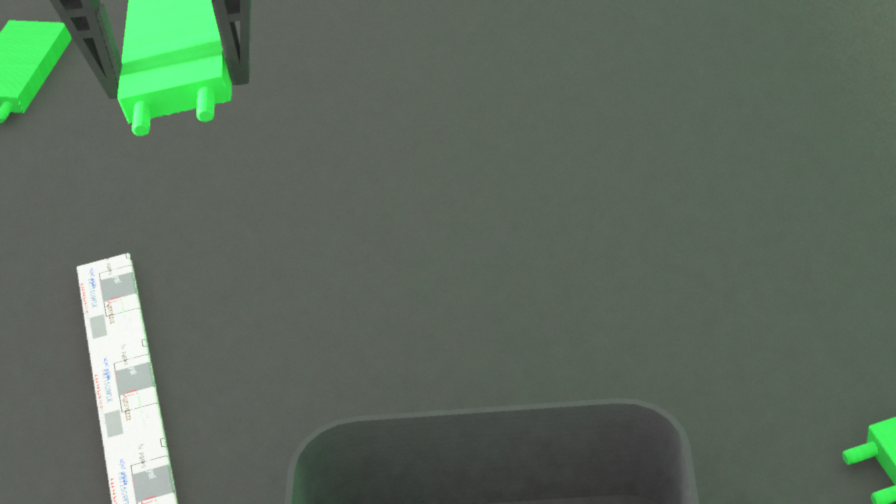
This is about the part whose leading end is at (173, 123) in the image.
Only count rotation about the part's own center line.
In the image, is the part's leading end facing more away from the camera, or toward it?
Toward

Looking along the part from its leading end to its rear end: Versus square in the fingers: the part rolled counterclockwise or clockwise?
Counterclockwise

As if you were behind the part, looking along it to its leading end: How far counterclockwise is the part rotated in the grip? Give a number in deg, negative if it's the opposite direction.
-5
